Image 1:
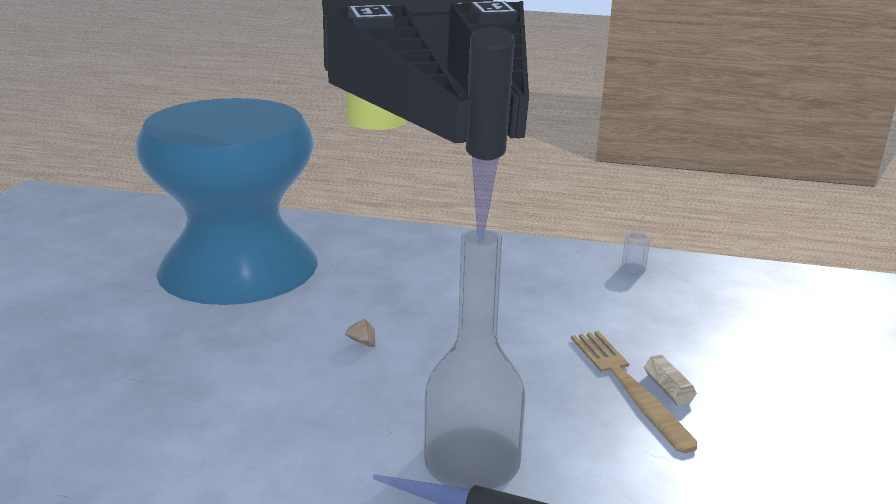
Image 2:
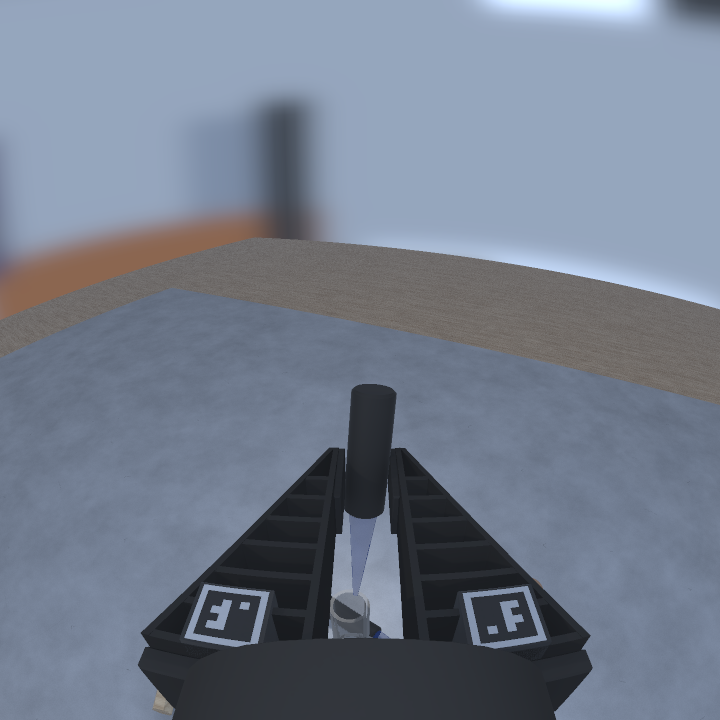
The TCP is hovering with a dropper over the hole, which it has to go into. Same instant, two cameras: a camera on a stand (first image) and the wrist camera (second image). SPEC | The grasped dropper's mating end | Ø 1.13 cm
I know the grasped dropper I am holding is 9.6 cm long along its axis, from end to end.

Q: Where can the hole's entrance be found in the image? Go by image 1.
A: (481, 237)
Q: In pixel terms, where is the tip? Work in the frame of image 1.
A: (480, 241)
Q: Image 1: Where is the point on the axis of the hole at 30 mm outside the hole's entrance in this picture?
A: (484, 172)
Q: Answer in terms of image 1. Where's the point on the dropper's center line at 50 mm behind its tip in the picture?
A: (486, 143)
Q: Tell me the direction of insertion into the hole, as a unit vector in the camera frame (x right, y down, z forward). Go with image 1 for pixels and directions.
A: [-0.02, 0.90, 0.44]
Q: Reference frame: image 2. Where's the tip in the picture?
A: (355, 594)
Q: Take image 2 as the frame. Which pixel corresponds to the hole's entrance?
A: (349, 605)
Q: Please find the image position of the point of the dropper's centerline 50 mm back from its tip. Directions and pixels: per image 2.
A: (364, 502)
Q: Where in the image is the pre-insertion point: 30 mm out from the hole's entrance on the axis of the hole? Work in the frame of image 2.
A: (347, 568)
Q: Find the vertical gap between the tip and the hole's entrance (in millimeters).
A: 1 mm
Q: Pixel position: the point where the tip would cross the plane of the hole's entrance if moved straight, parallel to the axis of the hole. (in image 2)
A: (355, 595)
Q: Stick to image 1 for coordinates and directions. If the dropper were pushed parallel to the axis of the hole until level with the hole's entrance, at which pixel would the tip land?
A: (480, 243)
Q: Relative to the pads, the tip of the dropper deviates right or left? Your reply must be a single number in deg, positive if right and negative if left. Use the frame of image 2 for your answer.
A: -4
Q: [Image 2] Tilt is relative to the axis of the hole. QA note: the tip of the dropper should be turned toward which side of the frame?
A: Right
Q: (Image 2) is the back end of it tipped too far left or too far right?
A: right
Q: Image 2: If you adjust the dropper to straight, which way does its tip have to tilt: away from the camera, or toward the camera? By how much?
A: Away from the camera, 14 degrees
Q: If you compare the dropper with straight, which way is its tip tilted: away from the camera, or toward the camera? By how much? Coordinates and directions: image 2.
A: Toward the camera, 14 degrees
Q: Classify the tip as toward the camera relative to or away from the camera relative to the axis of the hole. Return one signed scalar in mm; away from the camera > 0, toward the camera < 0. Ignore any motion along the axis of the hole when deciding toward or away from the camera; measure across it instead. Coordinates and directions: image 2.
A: 5
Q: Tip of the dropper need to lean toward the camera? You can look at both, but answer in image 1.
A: Yes
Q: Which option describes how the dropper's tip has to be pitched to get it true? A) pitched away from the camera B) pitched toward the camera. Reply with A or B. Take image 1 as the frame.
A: B
